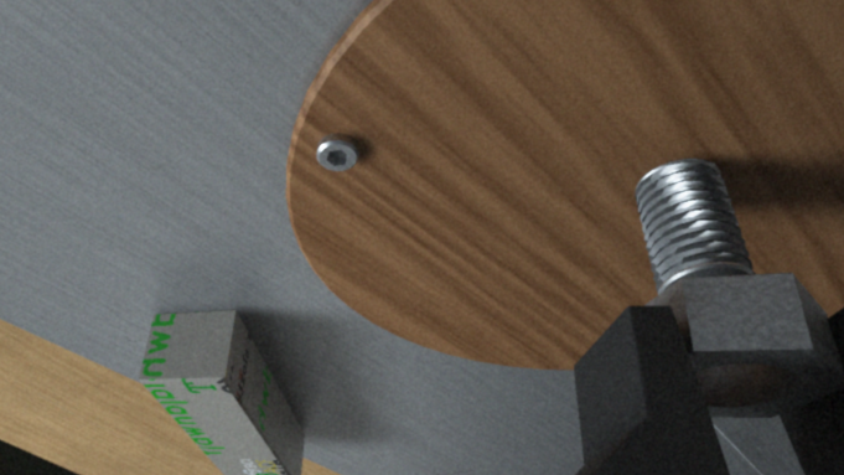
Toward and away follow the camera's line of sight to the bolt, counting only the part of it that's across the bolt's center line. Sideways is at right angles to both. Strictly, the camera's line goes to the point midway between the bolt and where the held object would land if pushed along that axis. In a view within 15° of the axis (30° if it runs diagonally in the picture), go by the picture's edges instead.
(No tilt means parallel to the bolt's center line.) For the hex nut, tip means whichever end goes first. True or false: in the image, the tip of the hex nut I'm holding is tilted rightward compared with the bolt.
True

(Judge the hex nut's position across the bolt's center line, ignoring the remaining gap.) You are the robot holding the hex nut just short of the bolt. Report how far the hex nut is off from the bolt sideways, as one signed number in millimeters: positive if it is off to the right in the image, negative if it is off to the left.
+0.7 mm

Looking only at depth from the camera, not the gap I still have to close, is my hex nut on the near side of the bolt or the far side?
It's on the near side.

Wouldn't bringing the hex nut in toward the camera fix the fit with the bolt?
No

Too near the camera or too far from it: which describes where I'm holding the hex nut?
Too near the camera.
